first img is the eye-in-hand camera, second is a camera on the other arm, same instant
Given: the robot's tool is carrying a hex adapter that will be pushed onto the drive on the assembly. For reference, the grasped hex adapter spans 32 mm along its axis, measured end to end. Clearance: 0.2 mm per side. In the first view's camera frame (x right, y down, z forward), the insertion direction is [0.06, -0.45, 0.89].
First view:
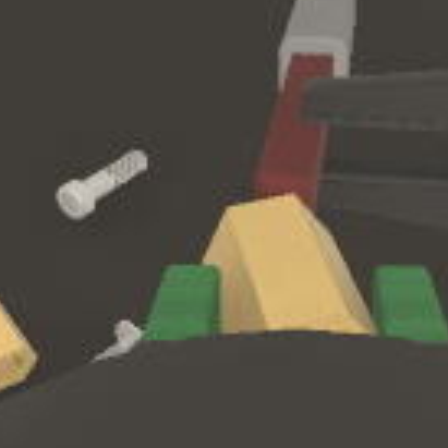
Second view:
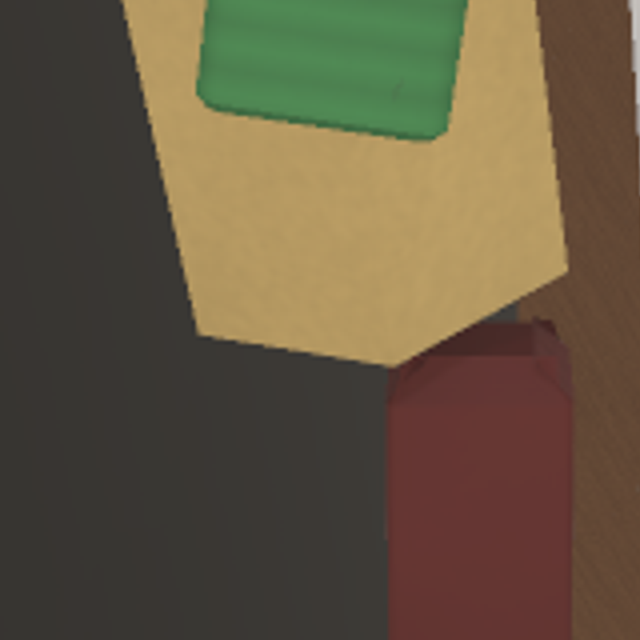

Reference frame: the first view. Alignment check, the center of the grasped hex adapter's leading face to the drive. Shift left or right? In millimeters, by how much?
1.1 mm right
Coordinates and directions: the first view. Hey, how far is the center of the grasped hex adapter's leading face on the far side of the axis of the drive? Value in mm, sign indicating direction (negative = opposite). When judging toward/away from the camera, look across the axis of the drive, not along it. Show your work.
The first view: leading end at [266, 247], drive at [283, 207]
The second view: leading end at [374, 247], drive at [479, 338]
Let g be the gap along the axis, d the offset away from the first view's camera, and s the offset to the right in the first view
s ≈ -1.1 mm
In the first view it looks 7.0 mm out along the axis: 0.42 g + 0.91 d + 0.01 s = 7.0
In the second view it looks 4.7 mm out along the axis: 0.95 g + 0.07 d - 0.32 s = 4.7
Solving: g = 4.2 mm, d = 5.8 mm
So: 5.8
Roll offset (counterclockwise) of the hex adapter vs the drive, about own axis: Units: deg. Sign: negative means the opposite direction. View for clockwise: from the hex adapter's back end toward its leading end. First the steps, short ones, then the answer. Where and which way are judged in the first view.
Across its leading end, its midline runs from [205, 260] to [326, 235]
Matched to the drive, that would run from [205, 255] to [327, 240]
So it's rolled about 6° counterclockwise
So: 6
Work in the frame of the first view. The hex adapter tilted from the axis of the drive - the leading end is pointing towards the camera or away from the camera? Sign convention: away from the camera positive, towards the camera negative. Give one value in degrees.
-3
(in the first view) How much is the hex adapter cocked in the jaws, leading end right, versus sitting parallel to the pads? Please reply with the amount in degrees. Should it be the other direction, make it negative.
-13
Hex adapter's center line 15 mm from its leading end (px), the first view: [287, 301]
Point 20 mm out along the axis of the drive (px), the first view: [270, 263]
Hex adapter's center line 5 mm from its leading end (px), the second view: [360, 167]
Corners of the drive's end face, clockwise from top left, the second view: [406, 314], [553, 314], [557, 363], [402, 363]
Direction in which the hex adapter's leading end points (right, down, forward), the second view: [0.12, 0.80, 0.59]
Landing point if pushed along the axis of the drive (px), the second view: [375, 323]
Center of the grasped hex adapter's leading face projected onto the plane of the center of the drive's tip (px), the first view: [269, 236]
